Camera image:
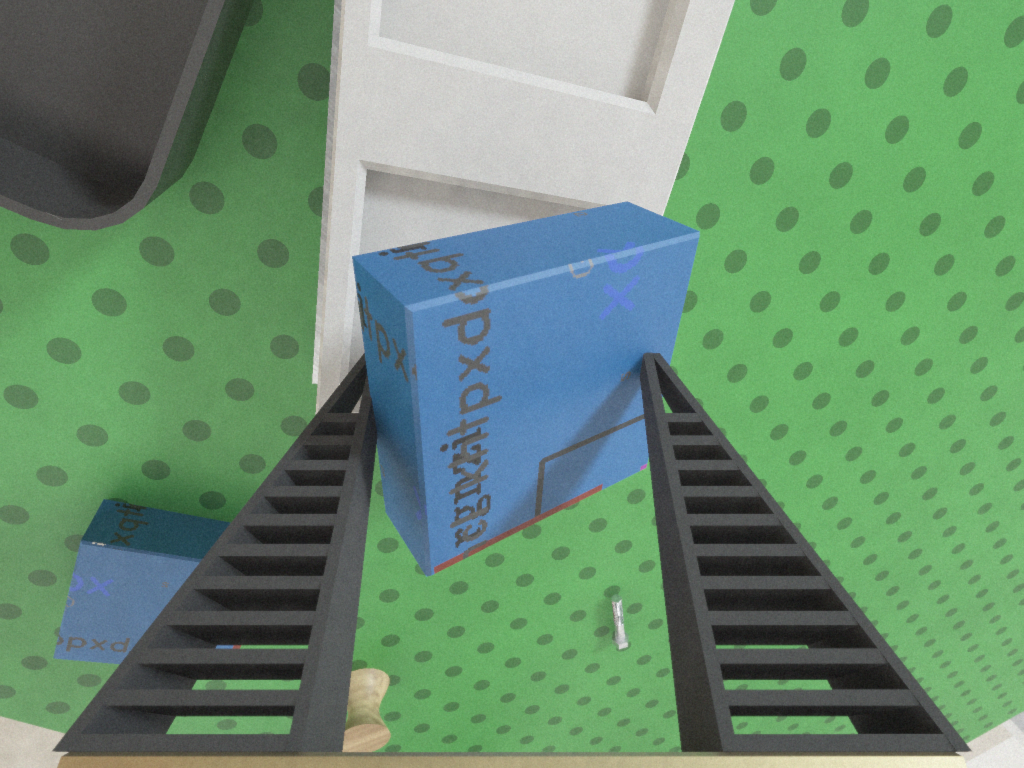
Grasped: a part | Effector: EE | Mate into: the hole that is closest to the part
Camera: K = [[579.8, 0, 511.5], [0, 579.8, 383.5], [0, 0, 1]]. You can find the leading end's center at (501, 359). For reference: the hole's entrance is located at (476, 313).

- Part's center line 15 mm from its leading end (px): (543, 395)
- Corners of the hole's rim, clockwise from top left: (366, 170), (617, 215), (556, 418), (345, 404)
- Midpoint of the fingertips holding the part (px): (511, 359)
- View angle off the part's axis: 45.6 deg
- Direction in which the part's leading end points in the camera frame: [-0.55, -0.50, 0.67]
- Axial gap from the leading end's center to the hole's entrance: 29.0 mm
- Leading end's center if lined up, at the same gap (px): (498, 369)
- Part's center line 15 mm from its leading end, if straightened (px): (517, 397)
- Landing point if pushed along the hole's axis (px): (478, 304)
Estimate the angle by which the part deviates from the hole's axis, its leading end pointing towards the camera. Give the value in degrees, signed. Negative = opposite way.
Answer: 11.5
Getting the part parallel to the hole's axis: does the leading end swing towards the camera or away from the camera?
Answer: Away
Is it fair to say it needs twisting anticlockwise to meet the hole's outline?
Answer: No
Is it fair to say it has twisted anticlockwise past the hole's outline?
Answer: Yes
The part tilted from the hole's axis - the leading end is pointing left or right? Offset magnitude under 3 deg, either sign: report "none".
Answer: Left
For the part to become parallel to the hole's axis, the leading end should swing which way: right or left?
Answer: Right
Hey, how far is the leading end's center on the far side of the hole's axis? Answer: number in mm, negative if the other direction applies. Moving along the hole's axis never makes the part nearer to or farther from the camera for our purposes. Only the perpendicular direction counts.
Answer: -2.1
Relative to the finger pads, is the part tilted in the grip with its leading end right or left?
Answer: Left
